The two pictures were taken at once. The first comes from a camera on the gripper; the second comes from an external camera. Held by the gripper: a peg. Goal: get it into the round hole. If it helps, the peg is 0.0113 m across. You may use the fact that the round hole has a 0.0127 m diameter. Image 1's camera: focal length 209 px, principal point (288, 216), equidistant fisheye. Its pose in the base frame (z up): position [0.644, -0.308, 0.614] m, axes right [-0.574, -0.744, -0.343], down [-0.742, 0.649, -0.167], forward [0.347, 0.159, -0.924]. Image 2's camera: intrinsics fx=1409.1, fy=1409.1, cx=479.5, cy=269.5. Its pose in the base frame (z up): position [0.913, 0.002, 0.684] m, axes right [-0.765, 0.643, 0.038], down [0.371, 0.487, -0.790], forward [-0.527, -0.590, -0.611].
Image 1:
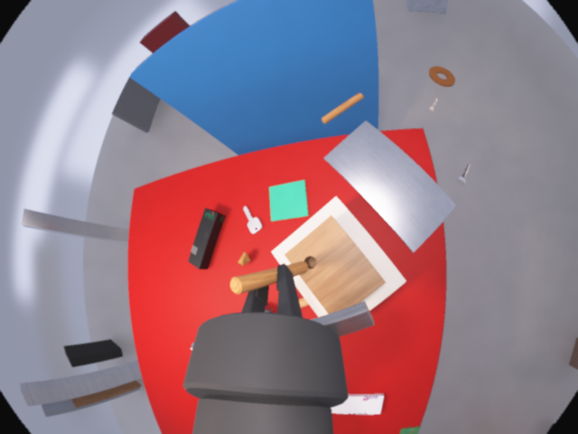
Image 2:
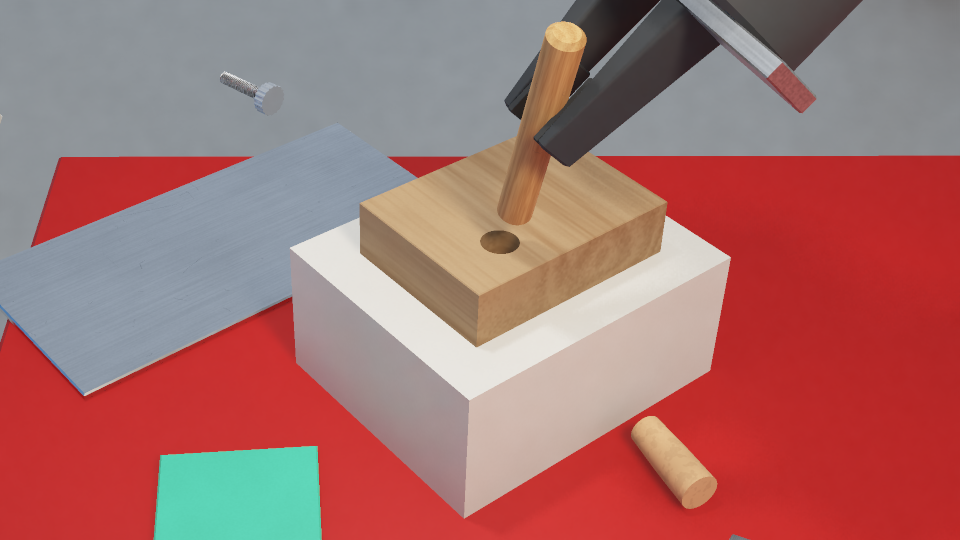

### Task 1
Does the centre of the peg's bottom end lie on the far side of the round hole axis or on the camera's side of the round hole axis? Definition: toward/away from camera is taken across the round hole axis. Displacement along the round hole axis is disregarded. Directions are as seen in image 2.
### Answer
camera's side
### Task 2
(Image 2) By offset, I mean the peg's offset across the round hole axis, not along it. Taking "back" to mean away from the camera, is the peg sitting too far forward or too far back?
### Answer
too far forward
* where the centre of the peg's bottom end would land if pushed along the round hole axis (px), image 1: (307, 266)
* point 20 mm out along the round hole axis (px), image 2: (503, 190)
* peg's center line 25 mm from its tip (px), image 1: (287, 272)
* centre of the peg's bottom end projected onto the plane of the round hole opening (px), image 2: (511, 247)
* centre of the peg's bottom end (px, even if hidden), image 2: (513, 214)
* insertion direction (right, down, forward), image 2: [-0.04, 0.79, 0.61]
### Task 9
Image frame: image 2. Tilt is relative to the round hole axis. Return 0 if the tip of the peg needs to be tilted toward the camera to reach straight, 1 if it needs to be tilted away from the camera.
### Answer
0
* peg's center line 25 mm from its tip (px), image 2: (528, 162)
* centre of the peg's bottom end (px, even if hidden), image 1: (303, 267)
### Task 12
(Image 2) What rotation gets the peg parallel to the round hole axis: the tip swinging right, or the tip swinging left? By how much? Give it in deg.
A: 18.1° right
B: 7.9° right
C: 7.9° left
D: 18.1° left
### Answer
B
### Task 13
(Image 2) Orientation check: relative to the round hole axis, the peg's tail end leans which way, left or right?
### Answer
right
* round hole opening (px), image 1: (310, 262)
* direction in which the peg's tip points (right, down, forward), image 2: [-0.16, 0.58, 0.80]
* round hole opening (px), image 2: (500, 242)
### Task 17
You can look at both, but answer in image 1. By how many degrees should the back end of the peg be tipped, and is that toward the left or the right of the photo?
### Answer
16.6°, toward the right.
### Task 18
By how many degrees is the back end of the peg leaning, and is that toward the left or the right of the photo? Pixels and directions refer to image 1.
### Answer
16.6°, toward the left.
